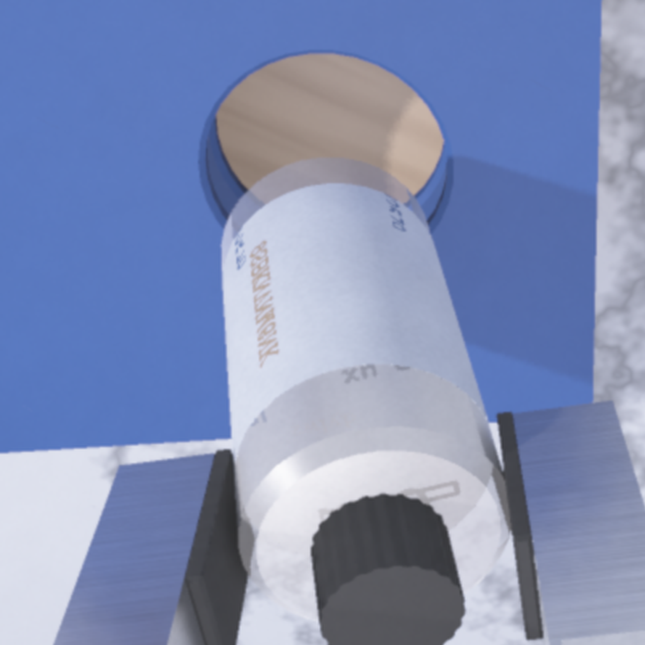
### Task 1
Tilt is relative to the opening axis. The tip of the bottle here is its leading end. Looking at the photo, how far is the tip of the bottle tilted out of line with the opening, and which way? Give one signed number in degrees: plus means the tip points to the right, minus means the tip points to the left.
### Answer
-8.2°

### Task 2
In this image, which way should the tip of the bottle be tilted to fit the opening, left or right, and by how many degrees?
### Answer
Right, 8.2 degrees

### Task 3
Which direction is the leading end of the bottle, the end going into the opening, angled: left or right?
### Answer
left

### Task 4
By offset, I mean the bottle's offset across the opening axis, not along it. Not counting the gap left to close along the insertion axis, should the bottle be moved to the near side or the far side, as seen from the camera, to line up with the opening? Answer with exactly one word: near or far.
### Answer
near

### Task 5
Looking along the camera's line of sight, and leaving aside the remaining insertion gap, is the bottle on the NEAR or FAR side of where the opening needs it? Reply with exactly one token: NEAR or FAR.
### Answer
FAR

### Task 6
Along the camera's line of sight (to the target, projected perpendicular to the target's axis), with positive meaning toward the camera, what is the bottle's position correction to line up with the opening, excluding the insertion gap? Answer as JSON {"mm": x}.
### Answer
{"mm": 6.5}

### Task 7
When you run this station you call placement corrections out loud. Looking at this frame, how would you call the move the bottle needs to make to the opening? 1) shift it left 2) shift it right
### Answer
1

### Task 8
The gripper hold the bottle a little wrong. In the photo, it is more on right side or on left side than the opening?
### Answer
Right side
